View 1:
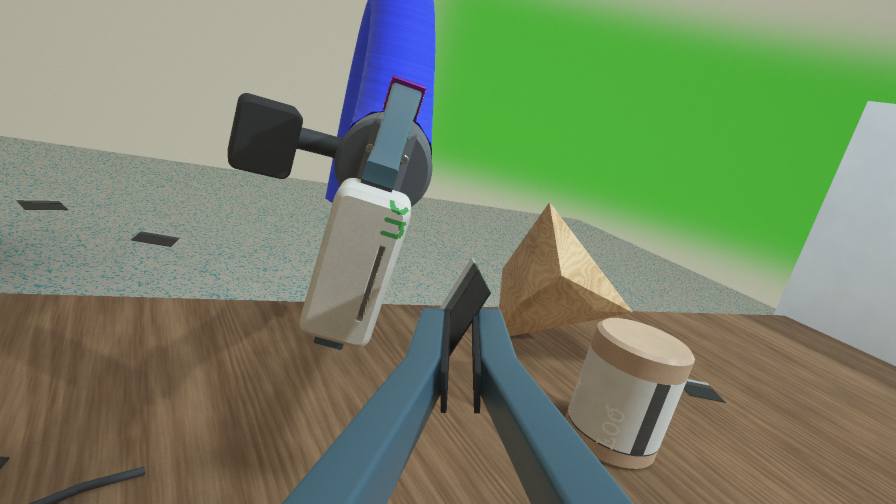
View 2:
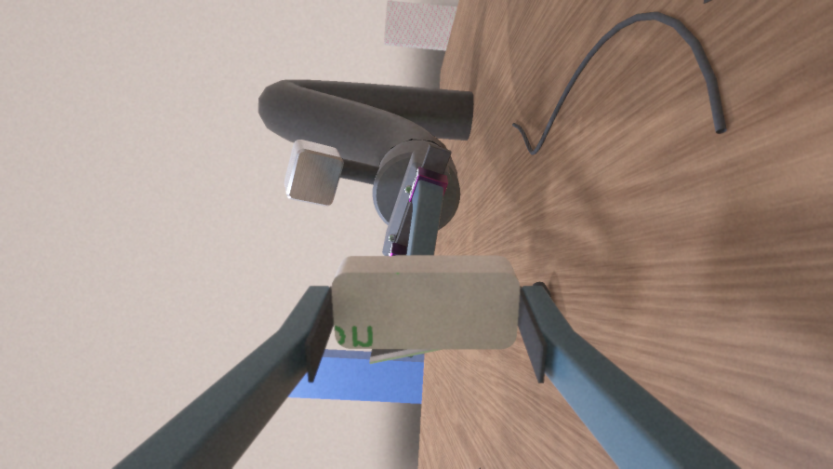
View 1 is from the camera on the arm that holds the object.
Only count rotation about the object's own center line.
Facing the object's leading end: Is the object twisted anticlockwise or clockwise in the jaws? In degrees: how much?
Anticlockwise, 31°
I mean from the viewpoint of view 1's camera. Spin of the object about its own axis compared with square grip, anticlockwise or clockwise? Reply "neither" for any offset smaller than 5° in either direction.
Clockwise
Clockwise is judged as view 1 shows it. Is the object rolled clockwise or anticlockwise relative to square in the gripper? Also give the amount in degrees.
Clockwise, 31°
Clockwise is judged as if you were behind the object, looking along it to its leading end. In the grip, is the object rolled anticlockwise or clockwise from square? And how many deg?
Clockwise, 31°
